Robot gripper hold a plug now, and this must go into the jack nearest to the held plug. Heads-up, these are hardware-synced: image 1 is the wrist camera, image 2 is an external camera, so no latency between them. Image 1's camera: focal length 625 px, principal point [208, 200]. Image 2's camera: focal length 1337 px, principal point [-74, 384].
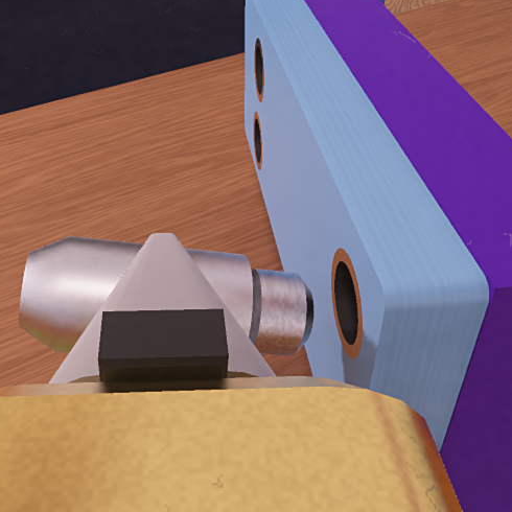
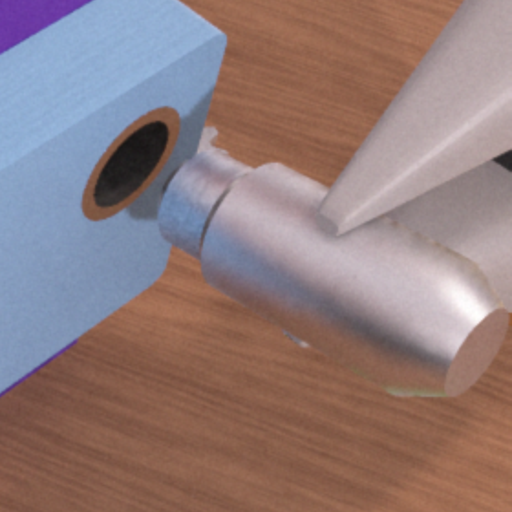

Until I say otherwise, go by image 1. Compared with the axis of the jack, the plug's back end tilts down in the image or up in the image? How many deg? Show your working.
Tip at [303, 314]
50 mm back along its center line: [54, 292]
If it were straight, that would be at [57, 336]
The difference has a component of 43.0 px up in the image
At about 5.18 px/mm, that's 43.0 / 5.18 = 8.3 mm
Its back end leans asin(8.3 / 50) = 10° that way, so its tip points down in the image
So: Up, 10°

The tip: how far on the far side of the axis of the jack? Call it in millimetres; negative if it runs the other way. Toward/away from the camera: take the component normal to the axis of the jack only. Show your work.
Image 1: tip at [303, 314], jack at [345, 302]
Image 2: tip at [182, 190], jack at [131, 164]
Let g be the gap along the axis, d the offset away from image 1's camera, and s the offset downward in image 1
s ≈ 1.8 mm
In image 1 it looks 8.8 mm out along the axis: 0.97 g + 0.25 d = 8.8
In image 2 it looks -2.0 mm across the axis (down is positive): 0.99 d - 0.15 s = -2.0
Solving: g = 9.5 mm, d = -1.7 mm
So: -1.7

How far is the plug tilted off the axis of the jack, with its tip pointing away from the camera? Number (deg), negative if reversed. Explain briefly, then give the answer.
If it were straight, the plug would be seen about 79° from end-on
It's seen about 70° from end-on
Its back end leans 79 - 70 = 9° towards the camera, so its tip points away from the camera
So: 9
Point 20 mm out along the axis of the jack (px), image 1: [251, 310]
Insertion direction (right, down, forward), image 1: [1.00, -0.07, 0.05]
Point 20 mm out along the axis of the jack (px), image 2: [219, 236]
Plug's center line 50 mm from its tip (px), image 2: [443, 334]
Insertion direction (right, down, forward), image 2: [-0.65, -0.64, 0.41]
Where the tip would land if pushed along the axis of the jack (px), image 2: [141, 157]
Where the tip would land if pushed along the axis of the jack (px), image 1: [349, 311]
